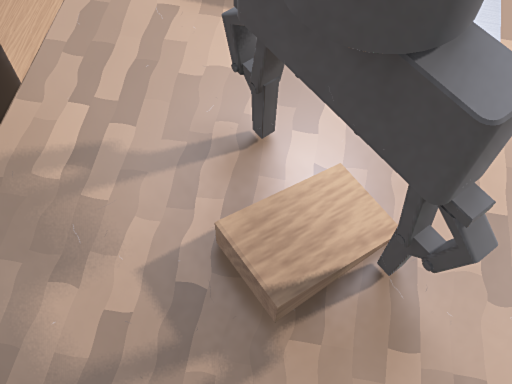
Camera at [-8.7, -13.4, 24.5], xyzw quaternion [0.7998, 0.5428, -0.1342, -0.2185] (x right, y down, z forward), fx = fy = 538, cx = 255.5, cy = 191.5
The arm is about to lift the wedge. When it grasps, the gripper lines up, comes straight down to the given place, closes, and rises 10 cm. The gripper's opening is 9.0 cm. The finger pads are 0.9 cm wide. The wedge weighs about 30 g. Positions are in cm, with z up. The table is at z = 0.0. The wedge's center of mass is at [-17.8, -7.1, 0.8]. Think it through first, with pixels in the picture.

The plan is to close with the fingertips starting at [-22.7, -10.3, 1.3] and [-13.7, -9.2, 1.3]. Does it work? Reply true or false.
Open fingertips: [199, 176] and [290, 332]
Their height above the table: 1.3 cm
Way in: clear.
The fingers overlap it by 0.9 cm from their tips.
Width at the pads: 4.8 cm
Once gripped, the pads press on it head-on.
Weight: about 30 g
Center of mass: [295, 242], 2.7 cm horizontally from the middle of where it's gripped
The pads can hold that.
Answer: true
